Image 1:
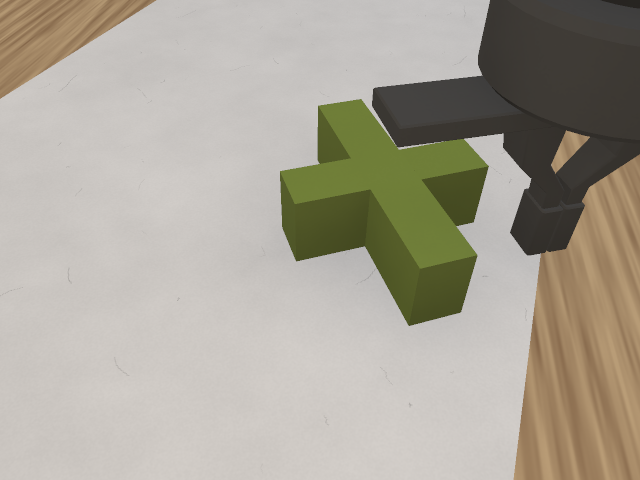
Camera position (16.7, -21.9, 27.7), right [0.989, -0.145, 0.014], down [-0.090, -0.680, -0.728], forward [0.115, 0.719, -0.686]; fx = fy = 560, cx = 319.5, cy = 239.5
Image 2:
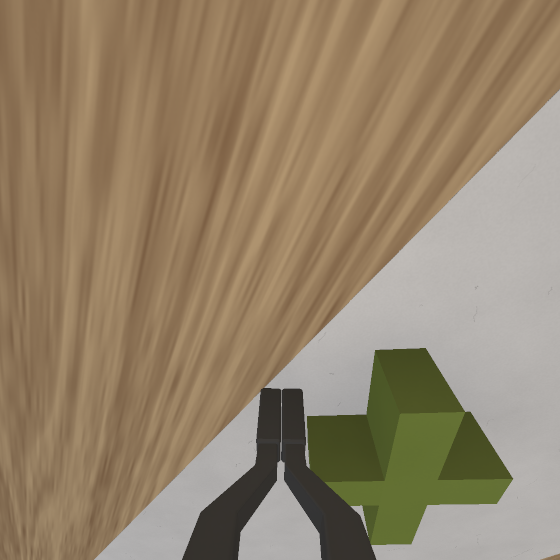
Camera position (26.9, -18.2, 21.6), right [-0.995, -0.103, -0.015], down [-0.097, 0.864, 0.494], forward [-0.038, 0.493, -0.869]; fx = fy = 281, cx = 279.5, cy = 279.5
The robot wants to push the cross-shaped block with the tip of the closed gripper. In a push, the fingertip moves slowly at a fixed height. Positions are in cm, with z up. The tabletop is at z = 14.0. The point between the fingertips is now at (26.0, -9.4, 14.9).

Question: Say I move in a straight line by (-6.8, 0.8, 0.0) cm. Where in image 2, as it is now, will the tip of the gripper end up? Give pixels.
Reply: (452, 427)

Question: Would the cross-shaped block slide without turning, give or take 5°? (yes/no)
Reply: no

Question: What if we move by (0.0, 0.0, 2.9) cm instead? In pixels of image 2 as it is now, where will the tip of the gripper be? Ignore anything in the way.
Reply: (280, 487)

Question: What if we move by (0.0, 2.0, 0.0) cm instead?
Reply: (276, 432)
